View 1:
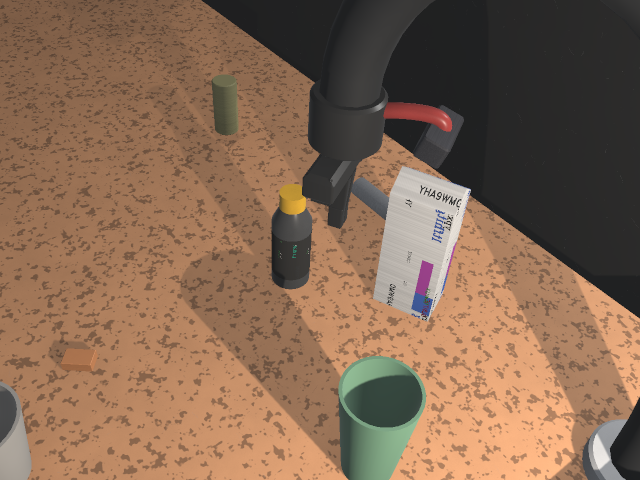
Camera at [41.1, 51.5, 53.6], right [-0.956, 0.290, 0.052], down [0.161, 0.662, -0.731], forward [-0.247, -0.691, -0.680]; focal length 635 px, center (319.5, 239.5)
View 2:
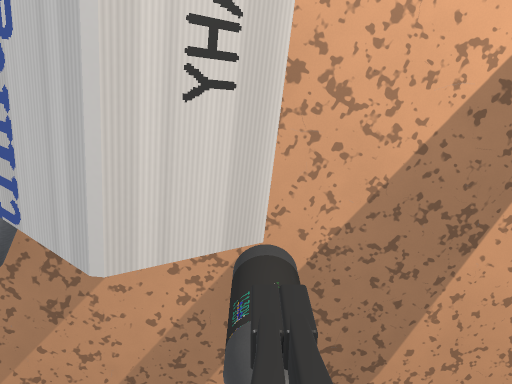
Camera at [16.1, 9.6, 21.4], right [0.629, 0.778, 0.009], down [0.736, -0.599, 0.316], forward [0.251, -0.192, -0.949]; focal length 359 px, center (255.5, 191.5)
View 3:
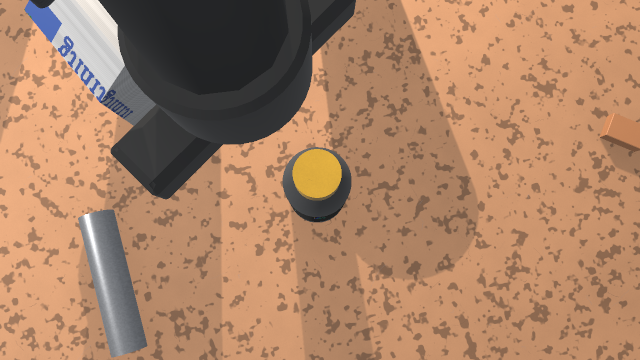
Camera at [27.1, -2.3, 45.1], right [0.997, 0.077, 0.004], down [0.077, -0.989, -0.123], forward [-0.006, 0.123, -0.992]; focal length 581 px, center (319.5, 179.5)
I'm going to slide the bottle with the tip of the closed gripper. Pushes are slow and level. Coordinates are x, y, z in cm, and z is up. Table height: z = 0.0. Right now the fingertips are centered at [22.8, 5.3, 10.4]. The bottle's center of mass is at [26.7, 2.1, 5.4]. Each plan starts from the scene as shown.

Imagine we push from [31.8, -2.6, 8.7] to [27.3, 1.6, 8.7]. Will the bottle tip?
Yes.

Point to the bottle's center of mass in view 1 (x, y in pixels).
[291, 241]

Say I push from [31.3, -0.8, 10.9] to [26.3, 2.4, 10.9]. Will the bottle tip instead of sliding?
Yes.

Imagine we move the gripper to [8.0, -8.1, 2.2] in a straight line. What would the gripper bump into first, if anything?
Nothing
